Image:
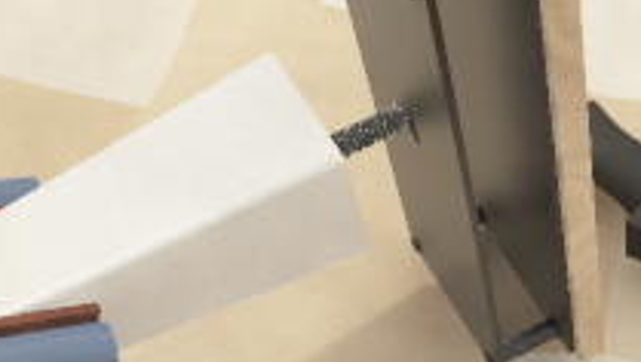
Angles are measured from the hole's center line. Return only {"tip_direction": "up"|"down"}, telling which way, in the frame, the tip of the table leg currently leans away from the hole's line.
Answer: {"tip_direction": "up"}
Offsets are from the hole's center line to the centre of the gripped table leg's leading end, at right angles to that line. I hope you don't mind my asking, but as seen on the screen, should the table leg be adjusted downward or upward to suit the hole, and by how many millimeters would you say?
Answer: Downward, 3 mm
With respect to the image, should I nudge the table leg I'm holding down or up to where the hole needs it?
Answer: down
